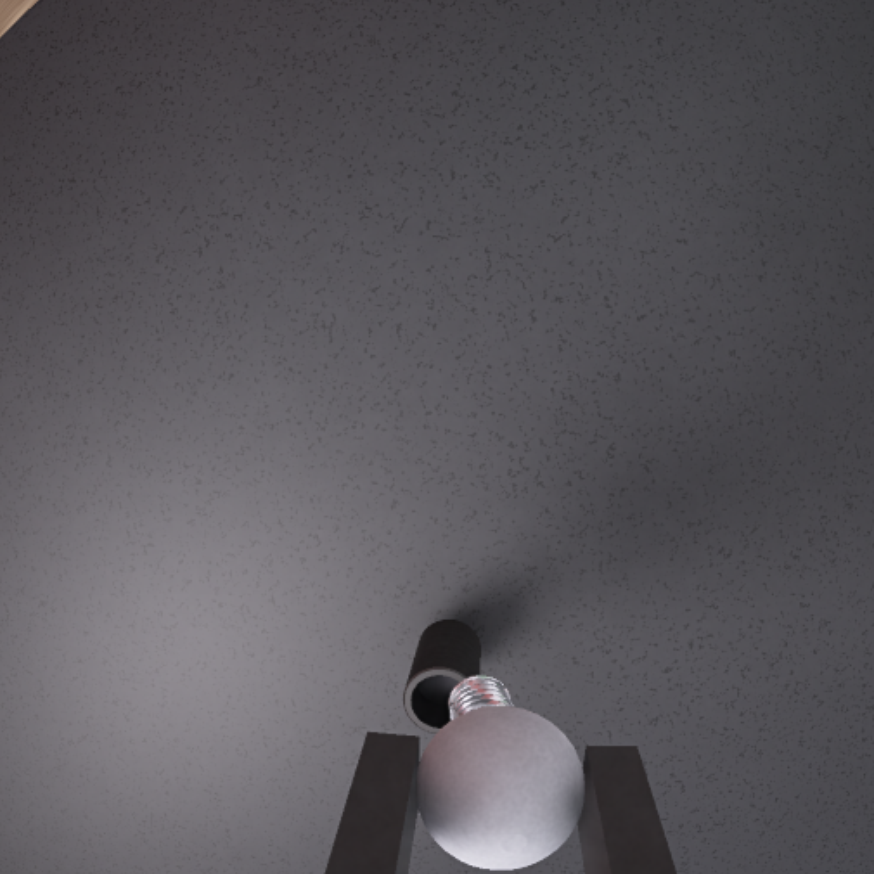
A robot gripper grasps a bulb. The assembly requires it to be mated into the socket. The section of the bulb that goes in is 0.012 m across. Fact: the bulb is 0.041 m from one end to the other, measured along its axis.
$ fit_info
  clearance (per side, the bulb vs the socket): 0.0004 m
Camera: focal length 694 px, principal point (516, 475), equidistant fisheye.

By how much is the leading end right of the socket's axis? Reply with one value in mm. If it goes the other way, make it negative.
7.6

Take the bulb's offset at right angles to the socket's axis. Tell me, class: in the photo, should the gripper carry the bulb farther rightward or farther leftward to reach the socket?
It should carry it farther leftward.

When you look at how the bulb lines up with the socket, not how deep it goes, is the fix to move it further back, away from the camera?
Yes

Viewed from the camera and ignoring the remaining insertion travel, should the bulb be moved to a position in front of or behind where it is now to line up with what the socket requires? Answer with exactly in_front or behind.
behind

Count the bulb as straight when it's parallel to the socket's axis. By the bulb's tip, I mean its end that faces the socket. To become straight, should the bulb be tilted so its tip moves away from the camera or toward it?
It should be tilted so its tip moves away from the camera.

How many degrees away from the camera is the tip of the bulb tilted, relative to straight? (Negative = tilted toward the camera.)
-5°

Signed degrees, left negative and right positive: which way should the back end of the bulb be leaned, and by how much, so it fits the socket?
-9°

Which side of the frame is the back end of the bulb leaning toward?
Right
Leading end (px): (478, 700)
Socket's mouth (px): (440, 702)
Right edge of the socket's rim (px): (470, 705)
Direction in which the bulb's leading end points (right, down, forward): [-0.17, -0.22, 0.96]
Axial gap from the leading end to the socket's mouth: 13.4 mm
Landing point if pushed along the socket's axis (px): (480, 673)
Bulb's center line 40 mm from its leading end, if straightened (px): (473, 818)
